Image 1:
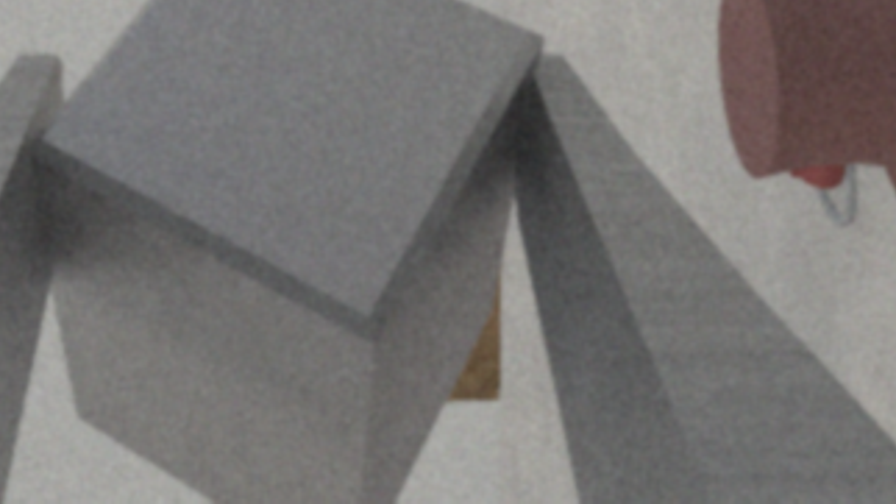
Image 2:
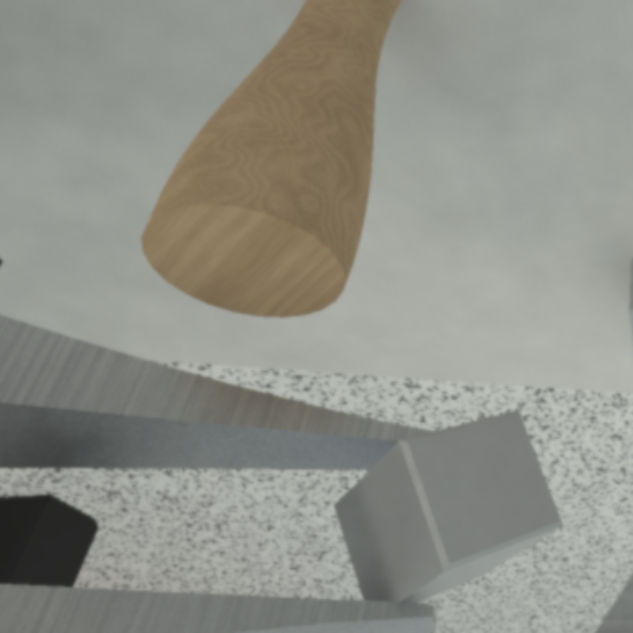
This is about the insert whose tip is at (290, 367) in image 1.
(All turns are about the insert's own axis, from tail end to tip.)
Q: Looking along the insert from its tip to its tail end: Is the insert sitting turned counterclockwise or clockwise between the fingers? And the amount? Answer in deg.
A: 30.1° counterclockwise
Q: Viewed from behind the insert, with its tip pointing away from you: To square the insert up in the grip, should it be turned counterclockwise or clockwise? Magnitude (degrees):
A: 30.1° counterclockwise
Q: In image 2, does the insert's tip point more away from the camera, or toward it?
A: toward
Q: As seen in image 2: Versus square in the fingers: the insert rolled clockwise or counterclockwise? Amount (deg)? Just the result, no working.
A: 30.1° counterclockwise
